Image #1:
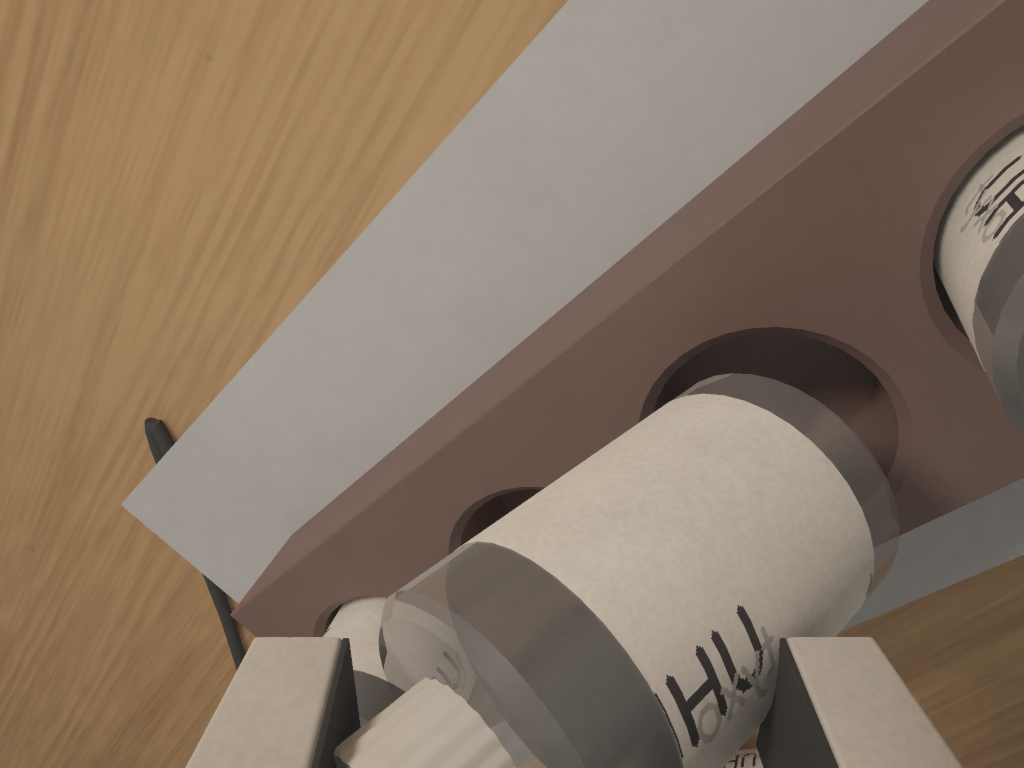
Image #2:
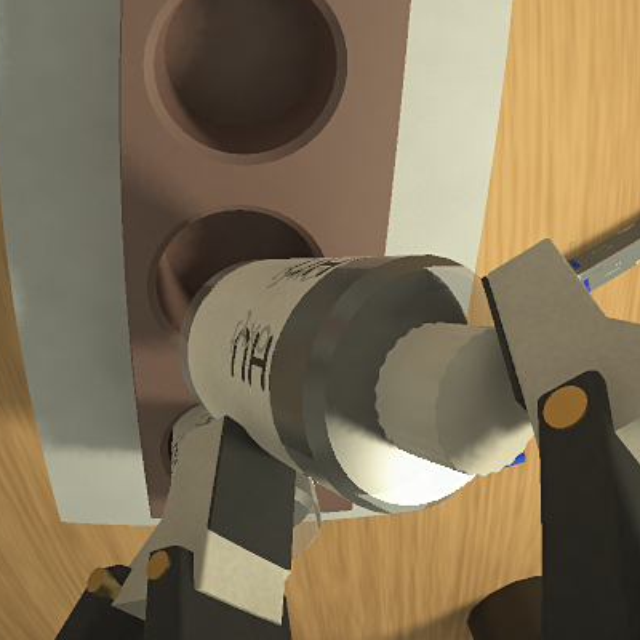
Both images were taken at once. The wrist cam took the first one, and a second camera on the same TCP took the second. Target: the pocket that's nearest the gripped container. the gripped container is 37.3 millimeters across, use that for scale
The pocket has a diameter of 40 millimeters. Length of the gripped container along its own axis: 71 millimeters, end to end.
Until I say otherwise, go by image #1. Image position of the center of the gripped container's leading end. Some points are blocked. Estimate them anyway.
[776, 484]
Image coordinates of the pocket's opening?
[769, 445]
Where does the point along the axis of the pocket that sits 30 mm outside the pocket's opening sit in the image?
[769, 566]
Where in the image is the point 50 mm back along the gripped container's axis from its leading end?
[533, 700]
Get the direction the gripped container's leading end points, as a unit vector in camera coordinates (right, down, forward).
[0.73, -0.42, 0.54]
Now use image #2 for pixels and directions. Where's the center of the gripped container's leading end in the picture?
[258, 345]
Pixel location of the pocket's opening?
[239, 290]
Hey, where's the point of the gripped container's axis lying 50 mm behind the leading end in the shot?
[393, 380]
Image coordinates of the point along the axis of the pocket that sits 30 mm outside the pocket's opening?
[246, 362]
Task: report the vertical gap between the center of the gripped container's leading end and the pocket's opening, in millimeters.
17.9 mm
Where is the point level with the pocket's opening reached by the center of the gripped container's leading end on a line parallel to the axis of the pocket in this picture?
[253, 304]
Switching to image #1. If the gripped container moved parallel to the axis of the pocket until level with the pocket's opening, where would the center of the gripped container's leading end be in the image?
[775, 420]
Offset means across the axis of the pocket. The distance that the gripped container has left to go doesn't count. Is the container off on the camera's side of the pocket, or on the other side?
the camera's side
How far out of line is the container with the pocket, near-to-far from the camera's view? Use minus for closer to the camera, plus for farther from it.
-5.1 mm
